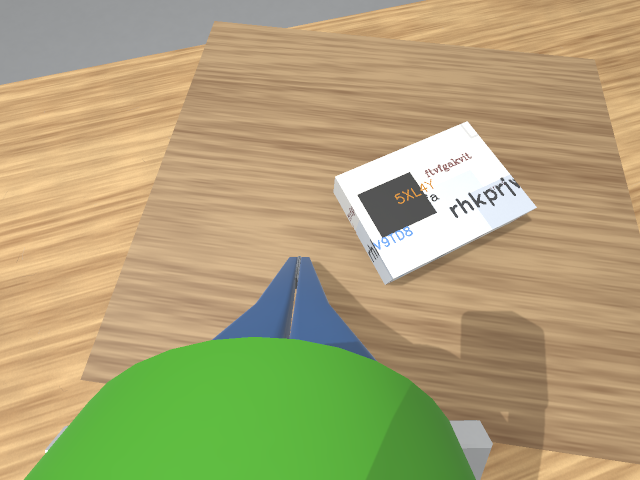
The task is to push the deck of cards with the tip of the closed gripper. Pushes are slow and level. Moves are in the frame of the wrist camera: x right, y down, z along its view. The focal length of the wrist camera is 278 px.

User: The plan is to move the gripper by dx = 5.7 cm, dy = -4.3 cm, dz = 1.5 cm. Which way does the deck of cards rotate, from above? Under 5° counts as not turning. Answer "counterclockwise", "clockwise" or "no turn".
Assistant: clockwise
